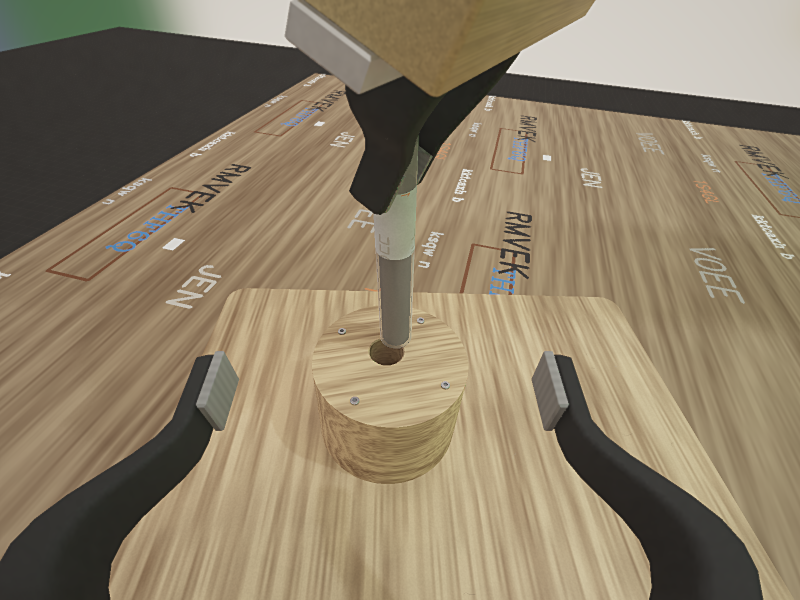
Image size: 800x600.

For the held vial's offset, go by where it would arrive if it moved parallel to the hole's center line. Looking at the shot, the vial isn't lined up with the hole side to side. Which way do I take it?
Left

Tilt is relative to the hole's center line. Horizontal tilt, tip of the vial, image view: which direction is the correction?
Left

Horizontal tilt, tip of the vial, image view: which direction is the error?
Right

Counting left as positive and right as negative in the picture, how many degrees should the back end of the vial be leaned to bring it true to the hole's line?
-3°

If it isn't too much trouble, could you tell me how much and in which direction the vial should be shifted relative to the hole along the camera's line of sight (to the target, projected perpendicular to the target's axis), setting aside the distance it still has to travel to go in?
4.3 mm toward the camera

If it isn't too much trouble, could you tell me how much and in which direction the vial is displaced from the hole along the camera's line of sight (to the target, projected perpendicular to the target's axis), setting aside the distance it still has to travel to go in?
4.3 mm away from the camera

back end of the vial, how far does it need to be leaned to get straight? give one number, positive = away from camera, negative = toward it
+5°
